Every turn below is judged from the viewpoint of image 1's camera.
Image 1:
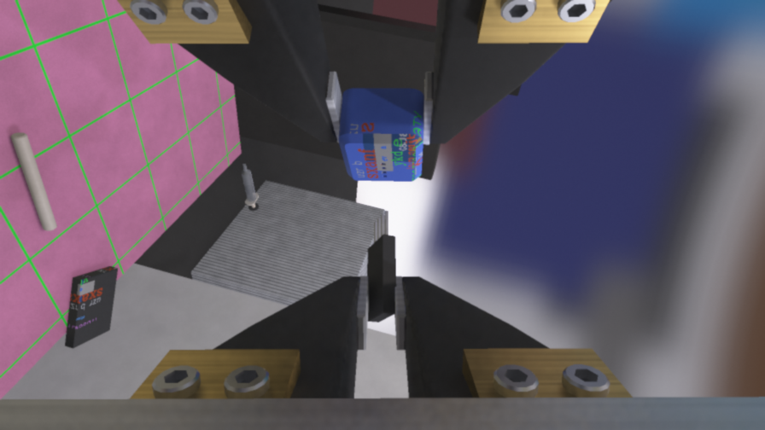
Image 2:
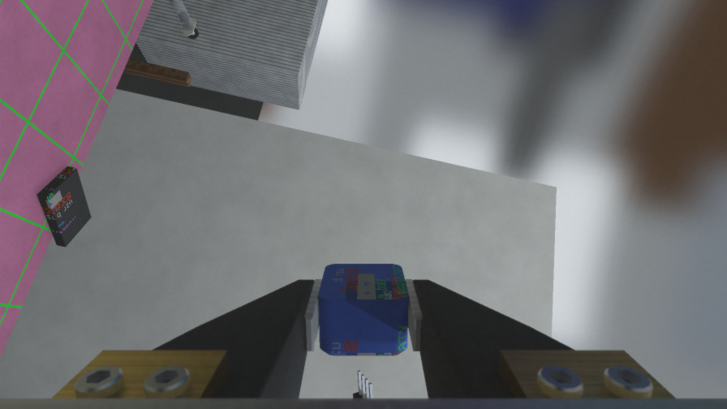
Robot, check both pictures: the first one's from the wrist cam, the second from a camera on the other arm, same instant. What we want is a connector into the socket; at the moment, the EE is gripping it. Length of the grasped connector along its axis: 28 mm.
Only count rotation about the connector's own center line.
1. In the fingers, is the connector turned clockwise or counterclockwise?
Clockwise
